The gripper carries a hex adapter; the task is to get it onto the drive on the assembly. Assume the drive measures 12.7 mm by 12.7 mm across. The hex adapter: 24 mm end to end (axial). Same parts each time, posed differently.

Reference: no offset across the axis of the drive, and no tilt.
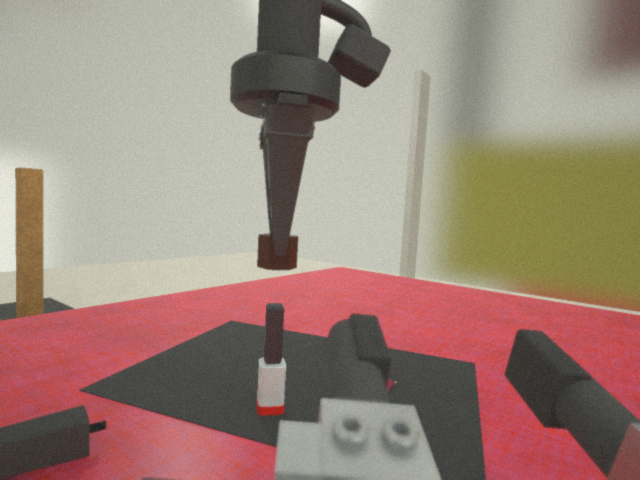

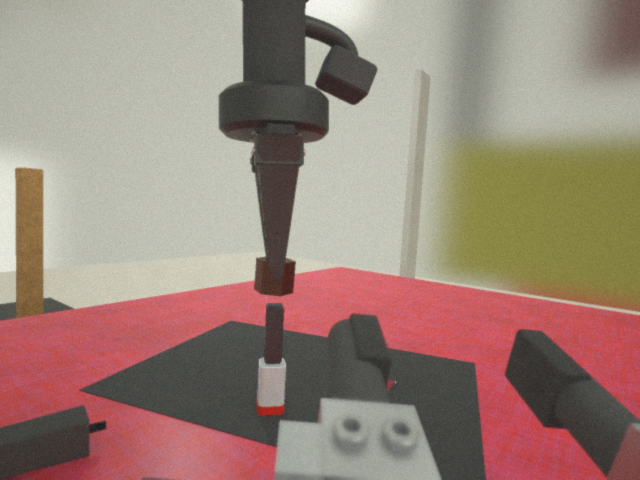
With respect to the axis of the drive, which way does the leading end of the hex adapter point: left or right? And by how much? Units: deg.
Left, 2°
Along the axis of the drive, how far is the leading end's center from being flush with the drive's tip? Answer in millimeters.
9.8 mm

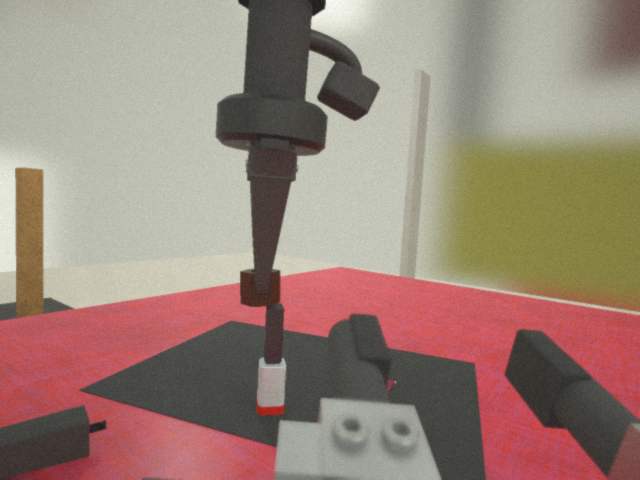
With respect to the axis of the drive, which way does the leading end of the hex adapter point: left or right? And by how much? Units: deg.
Right, 3°
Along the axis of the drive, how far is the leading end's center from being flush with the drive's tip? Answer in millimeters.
1.0 mm

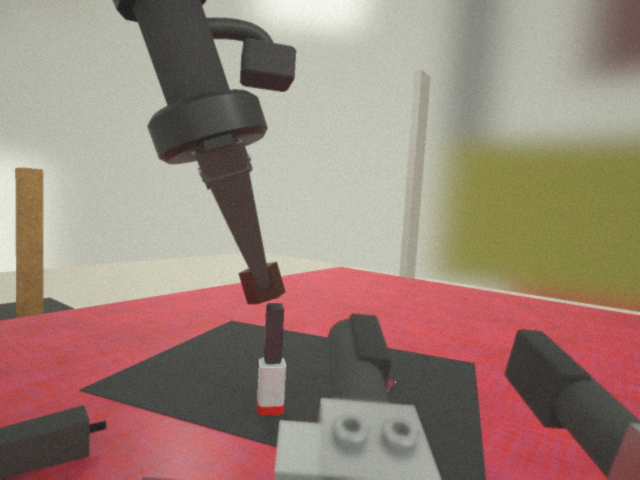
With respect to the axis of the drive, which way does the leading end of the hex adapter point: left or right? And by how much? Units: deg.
Right, 19°
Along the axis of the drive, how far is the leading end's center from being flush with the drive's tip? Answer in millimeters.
4.7 mm

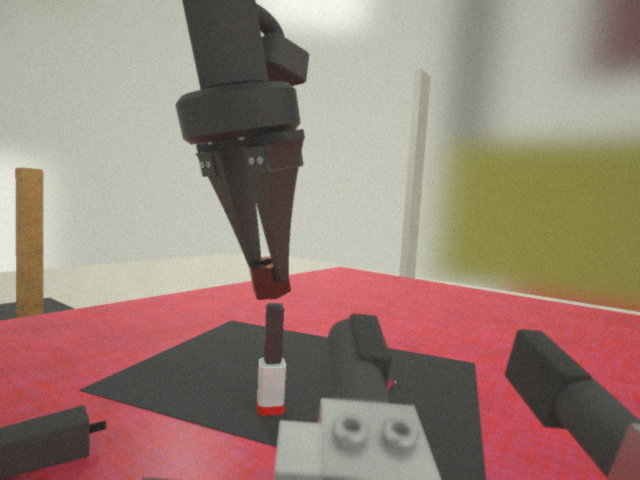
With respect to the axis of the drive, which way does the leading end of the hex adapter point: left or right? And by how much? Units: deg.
Right, 12°
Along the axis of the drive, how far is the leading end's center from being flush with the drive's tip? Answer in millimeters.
9.0 mm

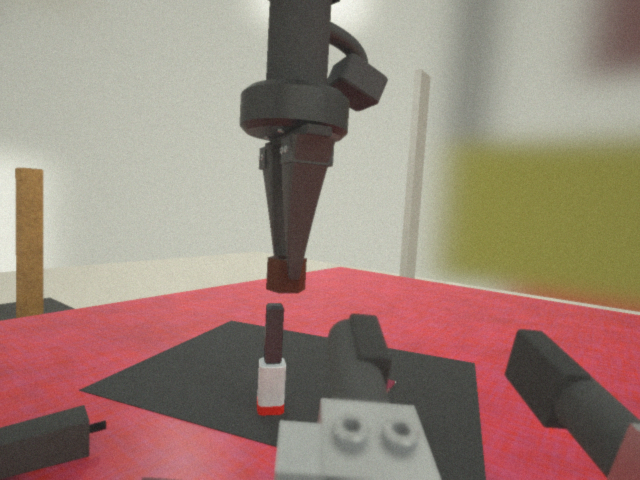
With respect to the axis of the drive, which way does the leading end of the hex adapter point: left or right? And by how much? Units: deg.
0°
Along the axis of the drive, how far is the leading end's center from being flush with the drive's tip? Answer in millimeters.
11.4 mm

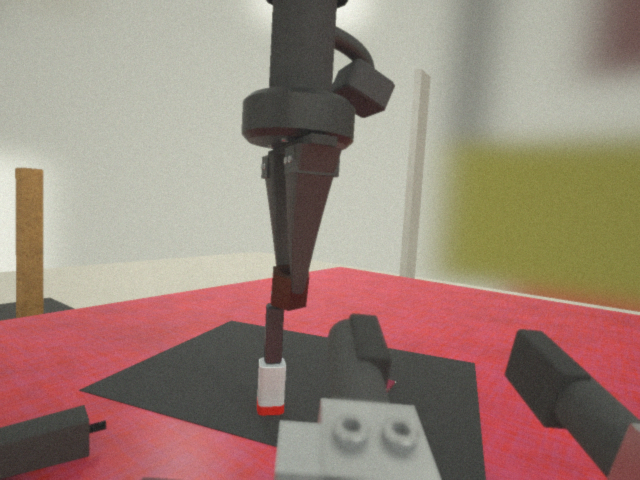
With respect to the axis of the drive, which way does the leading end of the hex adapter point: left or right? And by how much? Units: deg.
Left, 2°
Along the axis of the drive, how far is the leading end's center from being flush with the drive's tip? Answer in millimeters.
4.1 mm
